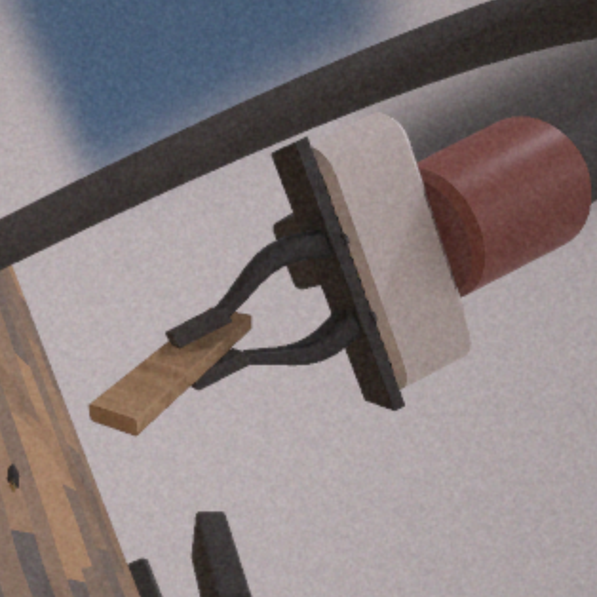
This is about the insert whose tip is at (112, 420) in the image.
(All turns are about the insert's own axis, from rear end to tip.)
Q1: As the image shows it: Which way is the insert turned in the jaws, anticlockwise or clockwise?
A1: clockwise
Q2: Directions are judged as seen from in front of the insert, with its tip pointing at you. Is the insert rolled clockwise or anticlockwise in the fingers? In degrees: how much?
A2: clockwise, 26°
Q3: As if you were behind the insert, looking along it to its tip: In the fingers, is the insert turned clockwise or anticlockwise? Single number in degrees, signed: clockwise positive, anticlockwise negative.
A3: -26
